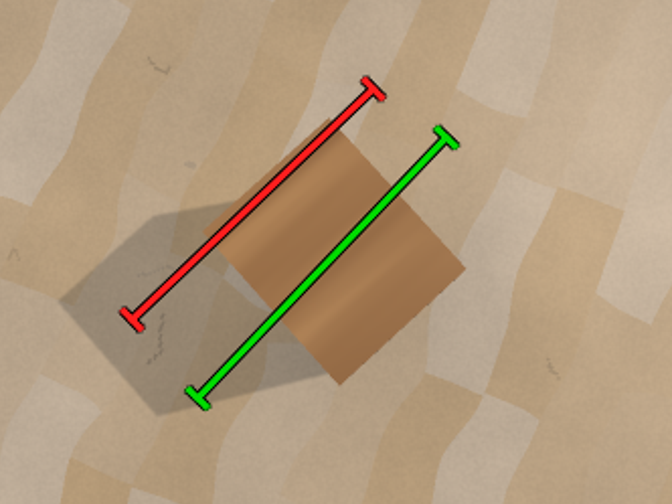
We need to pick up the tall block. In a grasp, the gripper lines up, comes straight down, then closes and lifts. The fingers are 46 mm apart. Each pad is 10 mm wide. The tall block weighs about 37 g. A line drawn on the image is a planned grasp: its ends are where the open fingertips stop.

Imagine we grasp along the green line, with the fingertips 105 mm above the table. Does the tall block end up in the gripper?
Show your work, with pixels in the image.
Open fingertips: (197, 398) and (446, 137)
Way in: clear.
Between the pads: nothing. They close 8 mm short of it.
Answer: No.
